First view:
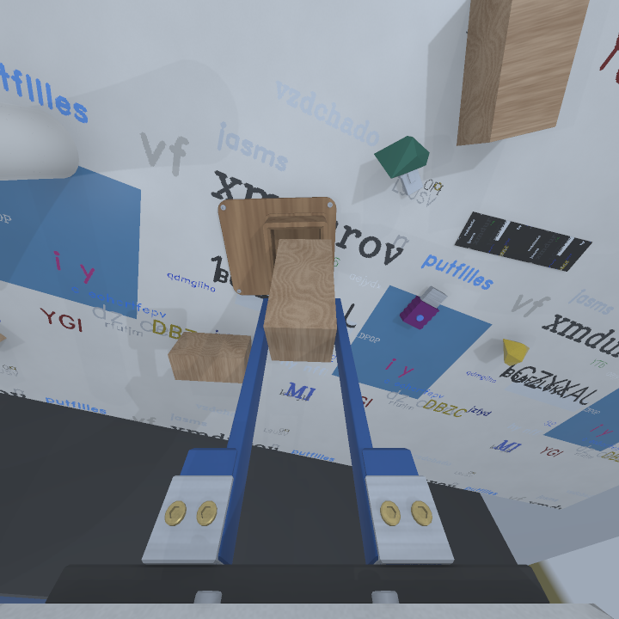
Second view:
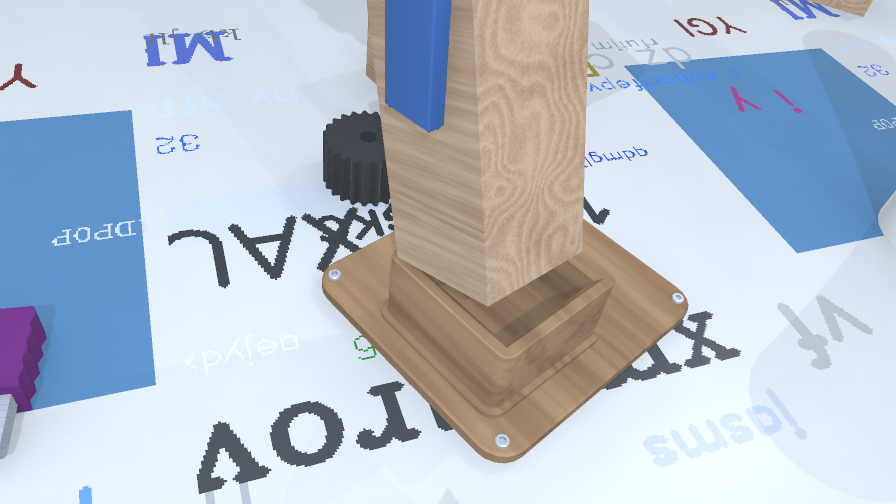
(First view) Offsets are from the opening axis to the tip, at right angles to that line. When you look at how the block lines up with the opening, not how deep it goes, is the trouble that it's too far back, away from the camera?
Yes

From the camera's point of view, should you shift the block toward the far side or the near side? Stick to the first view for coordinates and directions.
The near side

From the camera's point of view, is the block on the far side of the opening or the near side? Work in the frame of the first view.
The far side

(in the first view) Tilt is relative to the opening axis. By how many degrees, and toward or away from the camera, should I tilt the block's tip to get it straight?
19 degrees, away from the camera.

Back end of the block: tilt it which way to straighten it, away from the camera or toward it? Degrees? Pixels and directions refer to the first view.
Toward the camera, 19°

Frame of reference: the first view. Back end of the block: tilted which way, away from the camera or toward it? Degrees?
Away from the camera, 19°

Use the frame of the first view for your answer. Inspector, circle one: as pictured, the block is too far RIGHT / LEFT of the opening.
Right

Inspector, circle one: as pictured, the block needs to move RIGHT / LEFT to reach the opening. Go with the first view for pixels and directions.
Left
